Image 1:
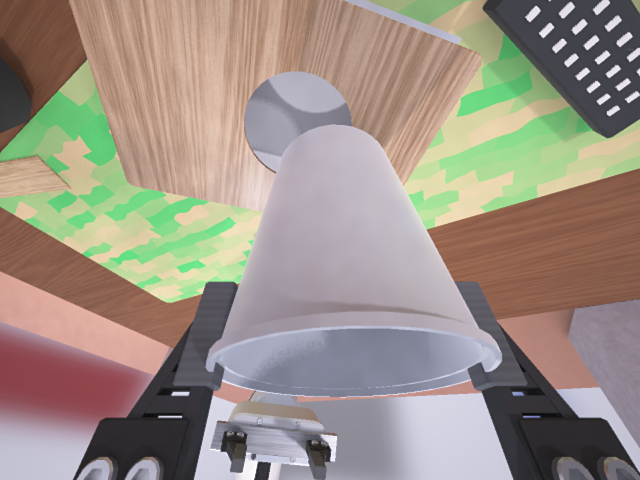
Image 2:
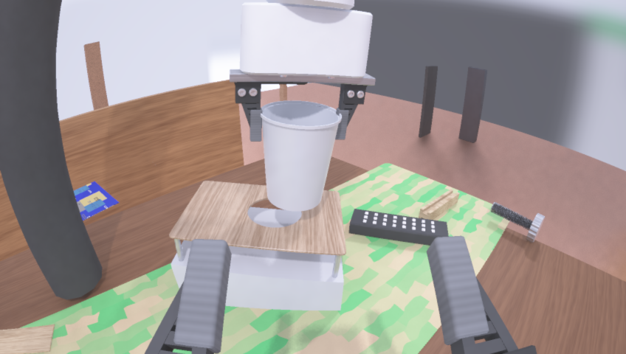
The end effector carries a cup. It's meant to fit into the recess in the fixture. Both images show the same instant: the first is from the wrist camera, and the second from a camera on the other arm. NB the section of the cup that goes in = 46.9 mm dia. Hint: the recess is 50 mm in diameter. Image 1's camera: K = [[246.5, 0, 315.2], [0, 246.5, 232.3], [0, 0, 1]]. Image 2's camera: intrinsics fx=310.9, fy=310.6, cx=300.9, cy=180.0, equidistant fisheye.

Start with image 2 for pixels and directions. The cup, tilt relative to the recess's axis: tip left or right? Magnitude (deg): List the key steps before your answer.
Tip at (294, 195)
50 mm back along its center line: (298, 142)
If it were straight, that would be at (298, 140)
The difference has a component of 0.4 px right
At about 1.26 px/mm, that's 0.4 / 1.26 = 0.3 mm
Its back end leans asin(0.3 / 50) = 0° that way
Answer: 0°
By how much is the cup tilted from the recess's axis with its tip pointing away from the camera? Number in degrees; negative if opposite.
3
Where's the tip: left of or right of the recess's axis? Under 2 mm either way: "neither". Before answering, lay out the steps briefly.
Tip at (294, 195), recess at (274, 211)
Gap along the axis ≈ 22.0 mm
Pushed straight in, it lands at (293, 216)
Its miss has a component of 18.6 px right
Scale that way ≈ 1.1 px/mm
Offset = 18.6 / 1.1 = 16.9 mm
Answer: Right
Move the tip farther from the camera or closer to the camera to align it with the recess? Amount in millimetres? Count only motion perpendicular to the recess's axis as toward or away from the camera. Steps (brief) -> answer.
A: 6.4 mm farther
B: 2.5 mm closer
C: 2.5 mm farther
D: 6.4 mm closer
Image 2: tip at (294, 195), recess at (274, 211)
Image 1: tip at (332, 178), recess at (298, 133)
Let g be the gap along the axis, d the offset away from image 2's camera, and s the offset to the right in image 2
s ≈ 16.9 mm
In image 2 it looks 14.5 mm out along the axis: 0.83 g + 0.55 d - 0.02 s = 14.5
In image 1 it looks 15.7 mm out along the axis: 0.41 g - 0.91 d + 0.05 s = 15.7
Solving: g = 22.1 mm, d = -6.4 mm
Answer: A
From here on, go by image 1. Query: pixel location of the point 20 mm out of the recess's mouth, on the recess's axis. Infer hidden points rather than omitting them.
(296, 155)
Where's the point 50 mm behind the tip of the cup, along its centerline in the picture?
(340, 280)
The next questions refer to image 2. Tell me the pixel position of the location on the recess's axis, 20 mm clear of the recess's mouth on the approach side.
(275, 192)
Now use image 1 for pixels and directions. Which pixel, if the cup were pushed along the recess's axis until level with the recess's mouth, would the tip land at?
(330, 153)
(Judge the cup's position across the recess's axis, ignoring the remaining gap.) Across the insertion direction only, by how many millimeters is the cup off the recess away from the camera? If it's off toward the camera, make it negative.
+9.8 mm
